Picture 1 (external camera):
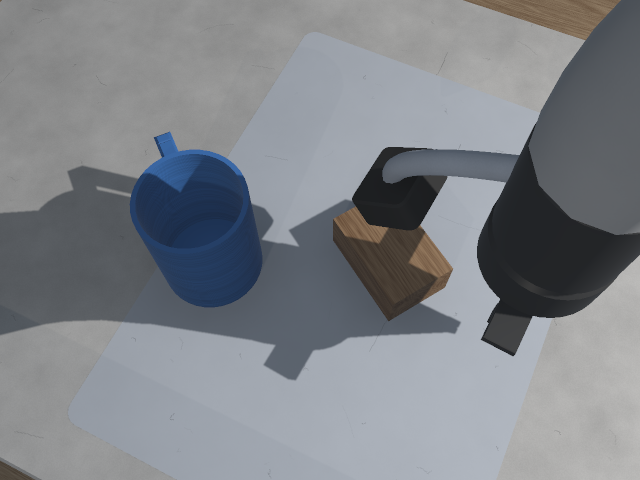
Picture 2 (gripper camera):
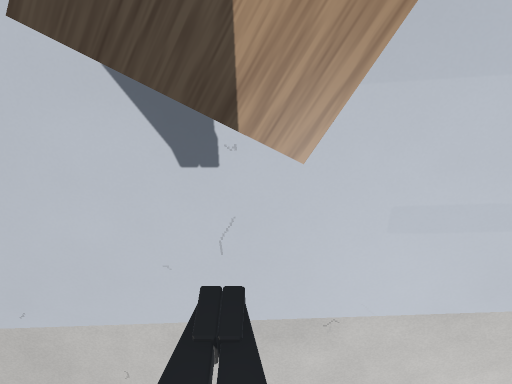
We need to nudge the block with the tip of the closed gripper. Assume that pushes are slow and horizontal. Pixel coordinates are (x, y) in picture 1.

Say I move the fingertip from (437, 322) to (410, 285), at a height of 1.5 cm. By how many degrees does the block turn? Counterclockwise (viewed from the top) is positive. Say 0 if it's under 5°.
0
